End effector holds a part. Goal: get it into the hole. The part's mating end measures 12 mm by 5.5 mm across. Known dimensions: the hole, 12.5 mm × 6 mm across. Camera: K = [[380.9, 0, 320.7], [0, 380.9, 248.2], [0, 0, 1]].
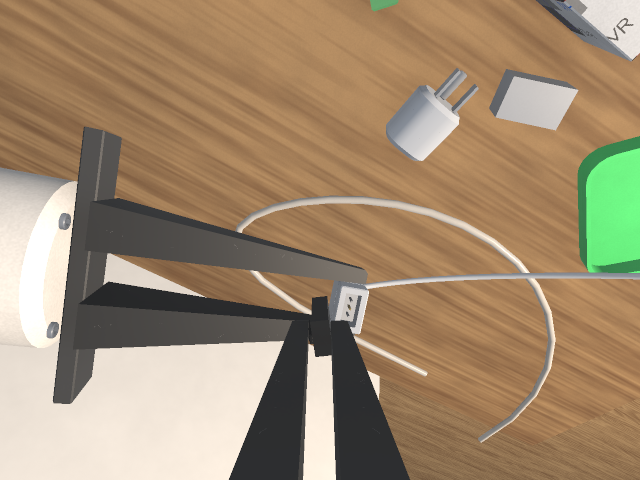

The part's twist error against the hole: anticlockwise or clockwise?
The twist error is anticlockwise.
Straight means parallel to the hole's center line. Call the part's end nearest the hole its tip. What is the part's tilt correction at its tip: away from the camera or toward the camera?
The tip needs 12° away from the camera.
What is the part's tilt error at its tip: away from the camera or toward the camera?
The tip is off by 12° toward the camera.
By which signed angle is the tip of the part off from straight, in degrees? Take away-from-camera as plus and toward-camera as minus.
-12°
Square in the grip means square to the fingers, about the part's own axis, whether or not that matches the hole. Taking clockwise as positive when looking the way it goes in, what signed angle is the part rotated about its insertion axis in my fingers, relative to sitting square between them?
-7°
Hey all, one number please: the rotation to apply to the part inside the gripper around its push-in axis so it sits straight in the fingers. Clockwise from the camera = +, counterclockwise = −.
7°
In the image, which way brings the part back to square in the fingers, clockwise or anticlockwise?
clockwise
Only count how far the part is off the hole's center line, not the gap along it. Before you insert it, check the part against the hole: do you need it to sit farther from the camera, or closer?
Farther
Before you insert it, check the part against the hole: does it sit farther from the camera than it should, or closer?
Closer
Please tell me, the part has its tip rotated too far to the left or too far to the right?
Too far to the right.
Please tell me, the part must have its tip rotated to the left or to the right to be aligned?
To the left.
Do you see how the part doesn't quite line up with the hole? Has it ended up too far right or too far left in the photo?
It's ended up too far left.
